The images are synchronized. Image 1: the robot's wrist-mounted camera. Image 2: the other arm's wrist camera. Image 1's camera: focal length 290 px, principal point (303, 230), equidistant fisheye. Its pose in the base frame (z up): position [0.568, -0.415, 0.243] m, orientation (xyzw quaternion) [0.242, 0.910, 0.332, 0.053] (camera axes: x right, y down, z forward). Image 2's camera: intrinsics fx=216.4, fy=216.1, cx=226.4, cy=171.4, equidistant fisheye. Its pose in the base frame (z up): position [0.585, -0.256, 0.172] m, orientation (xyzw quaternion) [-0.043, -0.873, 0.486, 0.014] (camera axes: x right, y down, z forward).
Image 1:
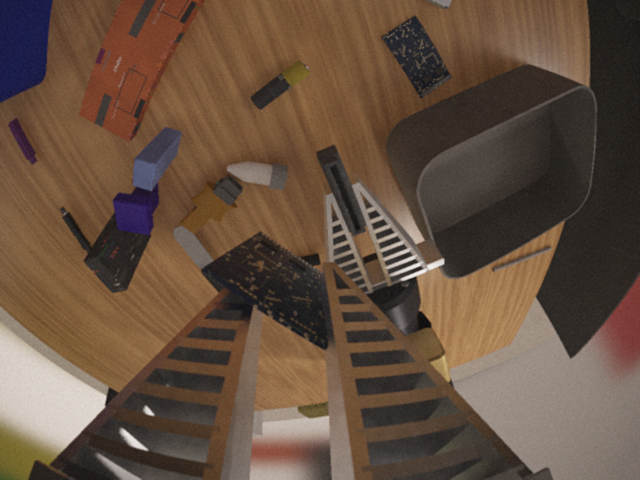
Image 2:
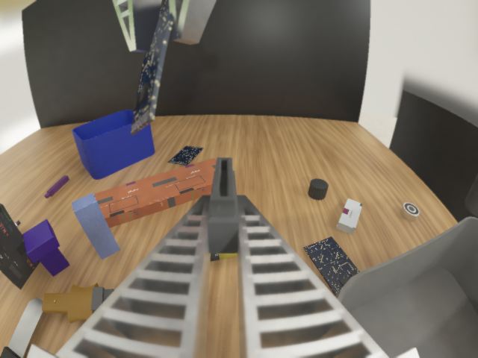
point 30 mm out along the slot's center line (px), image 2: (223, 99)
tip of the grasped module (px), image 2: (139, 129)
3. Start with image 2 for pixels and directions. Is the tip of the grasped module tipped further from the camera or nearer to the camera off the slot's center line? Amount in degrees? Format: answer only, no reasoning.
21.1 degrees nearer
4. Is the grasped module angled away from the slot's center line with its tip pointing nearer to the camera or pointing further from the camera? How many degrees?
21.1 degrees nearer
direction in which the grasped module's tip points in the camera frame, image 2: [-0.08, 1.00, 0.00]
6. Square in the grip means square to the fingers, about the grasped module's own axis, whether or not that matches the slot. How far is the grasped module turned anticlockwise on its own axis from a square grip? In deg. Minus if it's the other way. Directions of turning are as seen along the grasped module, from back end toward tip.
-32.6
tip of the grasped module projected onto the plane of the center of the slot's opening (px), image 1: (293, 232)
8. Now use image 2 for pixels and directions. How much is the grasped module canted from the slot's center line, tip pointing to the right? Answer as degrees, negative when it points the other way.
-9.2
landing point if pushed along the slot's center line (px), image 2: (145, 178)
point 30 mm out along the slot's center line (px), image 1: (356, 230)
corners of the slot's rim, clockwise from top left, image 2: (221, 158), (227, 158), (227, 195), (218, 195)
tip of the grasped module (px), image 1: (292, 254)
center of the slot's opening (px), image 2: (223, 173)
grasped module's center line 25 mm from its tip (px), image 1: (285, 268)
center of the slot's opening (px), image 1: (346, 200)
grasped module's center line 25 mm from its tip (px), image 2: (149, 69)
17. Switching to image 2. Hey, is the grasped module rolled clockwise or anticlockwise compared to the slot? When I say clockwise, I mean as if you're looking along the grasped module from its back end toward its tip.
anticlockwise
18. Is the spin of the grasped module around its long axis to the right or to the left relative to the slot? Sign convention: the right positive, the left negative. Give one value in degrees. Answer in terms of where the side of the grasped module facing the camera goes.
33.3
